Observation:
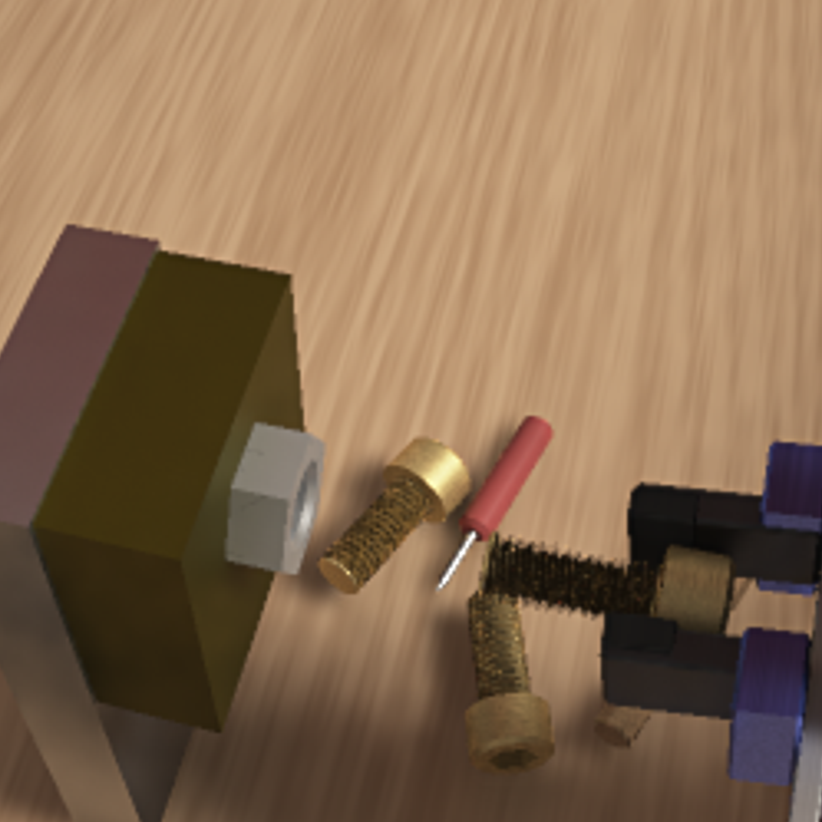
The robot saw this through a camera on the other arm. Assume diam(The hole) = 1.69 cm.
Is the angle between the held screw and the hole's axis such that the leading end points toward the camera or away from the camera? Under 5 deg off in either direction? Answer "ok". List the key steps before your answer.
If it were straight, the held screw would be seen about 85° from end-on
It's seen about 86° from end-on
Its rear end leans 86 - 85 = 1° away from the camera, so its leading end points toward the camera
Answer: ok

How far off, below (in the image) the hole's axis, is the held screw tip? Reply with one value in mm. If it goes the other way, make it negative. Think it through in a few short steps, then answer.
Leading end at [484, 564], hole at [304, 506]
Gap along the axis ≈ 40.3 mm
Pushed straight in, it lands at [306, 527]
Its miss has a component of 20.1 px down in the image
Scale that way ≈ 4.56 px/mm
Offset = 20.1 / 4.56 = 4.4 mm
Answer: 4.4

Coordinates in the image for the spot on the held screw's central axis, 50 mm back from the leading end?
[709, 610]

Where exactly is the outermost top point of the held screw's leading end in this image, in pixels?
[491, 532]

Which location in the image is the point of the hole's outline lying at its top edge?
[312, 468]

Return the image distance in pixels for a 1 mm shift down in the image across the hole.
4.6

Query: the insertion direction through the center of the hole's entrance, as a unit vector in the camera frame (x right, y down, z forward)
[-0.97, -0.19, 0.14]
